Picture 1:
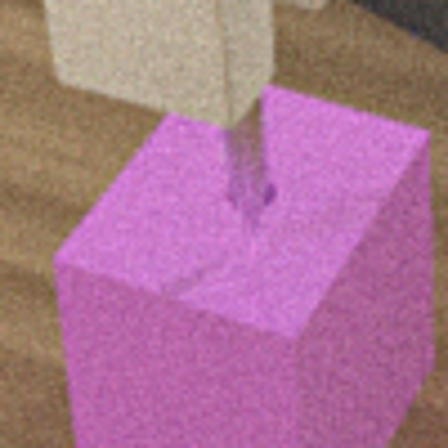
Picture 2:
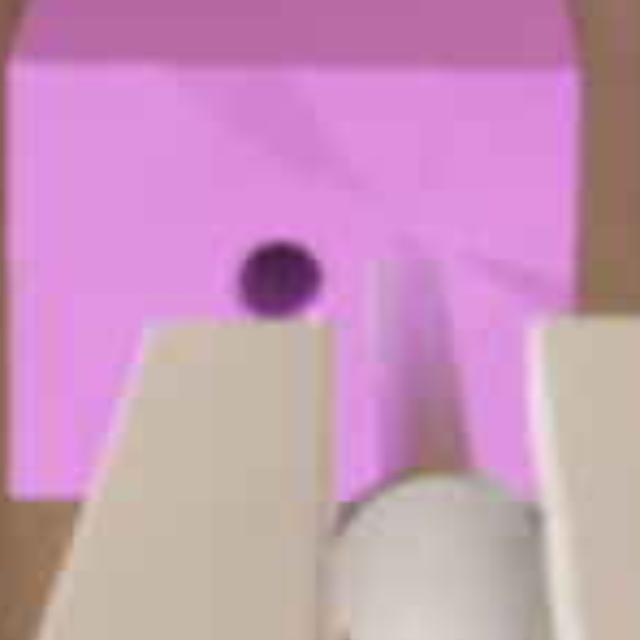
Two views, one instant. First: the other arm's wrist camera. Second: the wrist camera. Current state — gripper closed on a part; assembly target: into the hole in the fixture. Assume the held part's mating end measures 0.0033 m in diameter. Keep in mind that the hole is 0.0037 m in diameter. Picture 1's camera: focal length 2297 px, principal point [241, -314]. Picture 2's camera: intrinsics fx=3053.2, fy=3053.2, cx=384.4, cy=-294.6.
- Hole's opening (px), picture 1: [251, 190]
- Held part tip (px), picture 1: [252, 229]
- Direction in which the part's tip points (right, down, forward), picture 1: [0.07, 0.85, 0.52]
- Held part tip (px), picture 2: [401, 237]
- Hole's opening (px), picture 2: [280, 284]
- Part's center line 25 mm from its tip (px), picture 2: [433, 519]
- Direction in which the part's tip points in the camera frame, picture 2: [-0.04, -0.22, 0.98]
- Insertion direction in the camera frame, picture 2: [-0.01, -0.21, 0.98]
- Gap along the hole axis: 0.14 cm
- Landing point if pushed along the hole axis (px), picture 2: [400, 224]
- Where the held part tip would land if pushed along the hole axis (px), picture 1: [253, 243]

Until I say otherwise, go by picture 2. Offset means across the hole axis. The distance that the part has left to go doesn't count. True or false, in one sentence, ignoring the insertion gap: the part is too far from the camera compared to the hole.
False, it is not too far from the camera.

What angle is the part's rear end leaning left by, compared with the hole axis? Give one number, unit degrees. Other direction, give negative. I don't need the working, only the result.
-2

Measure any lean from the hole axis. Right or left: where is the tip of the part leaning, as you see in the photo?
left

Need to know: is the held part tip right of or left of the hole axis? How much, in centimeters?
Right, 0.51 cm

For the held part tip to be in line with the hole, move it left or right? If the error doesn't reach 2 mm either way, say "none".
Left

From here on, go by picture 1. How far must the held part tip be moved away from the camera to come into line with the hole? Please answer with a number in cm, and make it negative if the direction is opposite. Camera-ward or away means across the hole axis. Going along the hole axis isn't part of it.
0.58

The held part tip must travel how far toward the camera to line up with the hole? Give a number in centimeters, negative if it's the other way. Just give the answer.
-0.58
